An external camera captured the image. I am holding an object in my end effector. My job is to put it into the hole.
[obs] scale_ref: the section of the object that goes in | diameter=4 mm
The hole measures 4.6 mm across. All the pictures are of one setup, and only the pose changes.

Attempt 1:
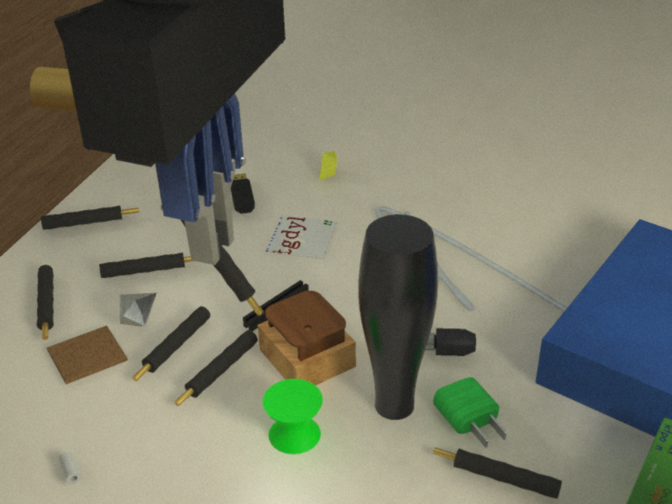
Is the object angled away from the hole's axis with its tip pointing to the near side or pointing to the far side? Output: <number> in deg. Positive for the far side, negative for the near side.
-16
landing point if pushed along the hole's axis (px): (263, 350)

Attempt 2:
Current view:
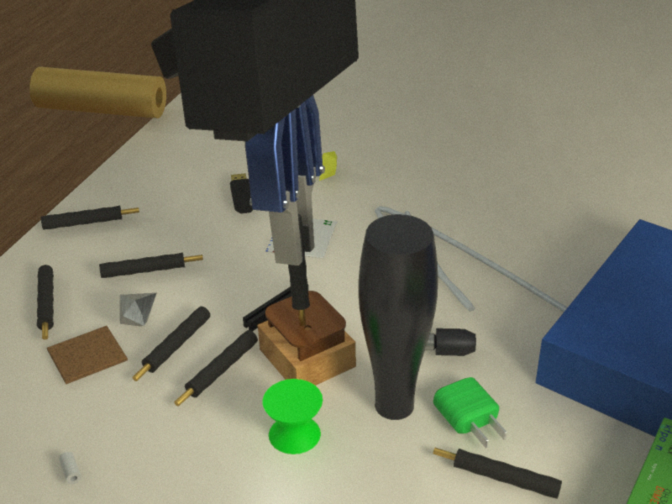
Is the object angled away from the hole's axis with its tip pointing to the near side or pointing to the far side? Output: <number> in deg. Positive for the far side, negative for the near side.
-12
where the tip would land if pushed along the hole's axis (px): (302, 326)

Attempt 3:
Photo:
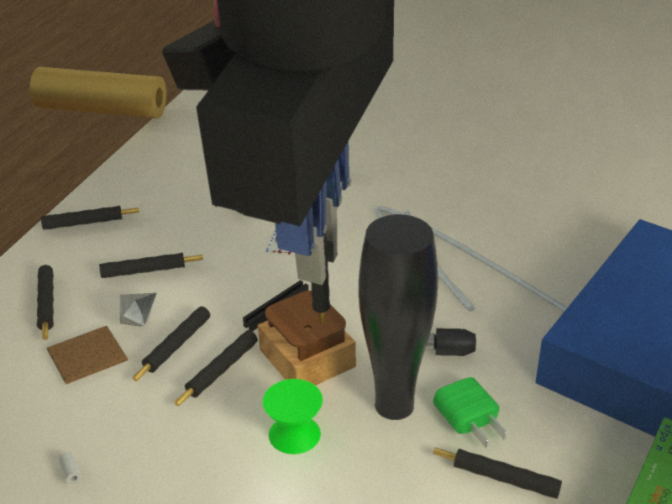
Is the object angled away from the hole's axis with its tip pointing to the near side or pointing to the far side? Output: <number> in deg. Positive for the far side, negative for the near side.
9
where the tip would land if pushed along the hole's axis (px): (322, 331)

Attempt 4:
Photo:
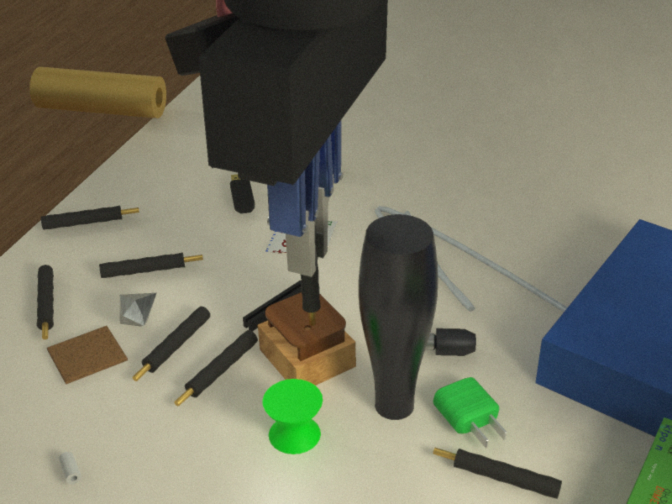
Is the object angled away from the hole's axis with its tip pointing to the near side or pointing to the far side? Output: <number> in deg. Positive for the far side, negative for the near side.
-1
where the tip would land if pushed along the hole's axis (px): (312, 331)

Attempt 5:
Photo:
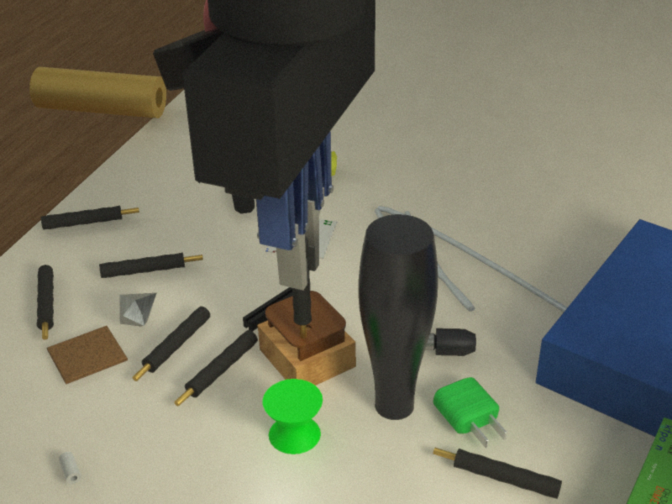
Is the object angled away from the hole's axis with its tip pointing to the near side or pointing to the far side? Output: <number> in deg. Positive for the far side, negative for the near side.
0
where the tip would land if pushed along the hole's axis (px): (303, 337)

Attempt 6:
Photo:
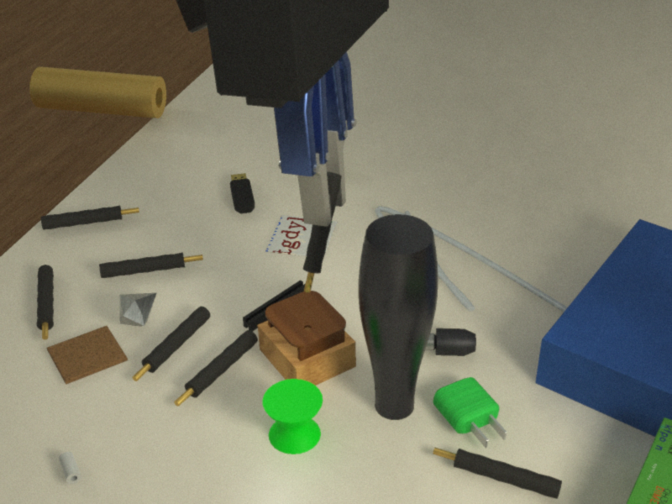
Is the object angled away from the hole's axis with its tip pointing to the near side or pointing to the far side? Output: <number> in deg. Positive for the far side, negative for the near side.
-21
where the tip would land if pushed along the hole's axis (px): (308, 328)

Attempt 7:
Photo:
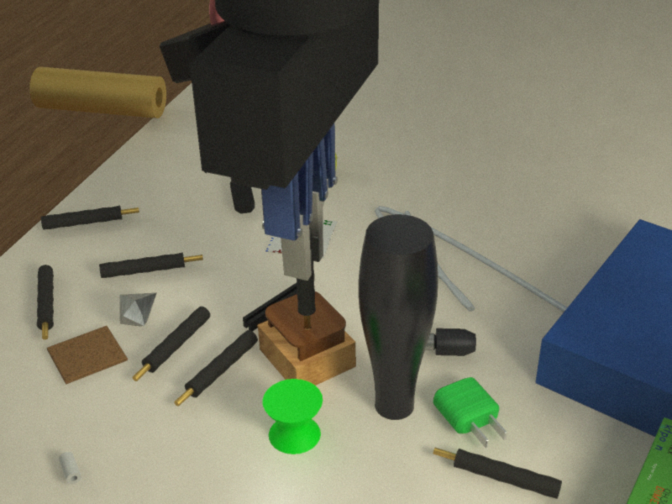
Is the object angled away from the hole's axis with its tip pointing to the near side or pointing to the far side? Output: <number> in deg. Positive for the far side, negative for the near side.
0
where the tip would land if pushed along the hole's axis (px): (307, 327)
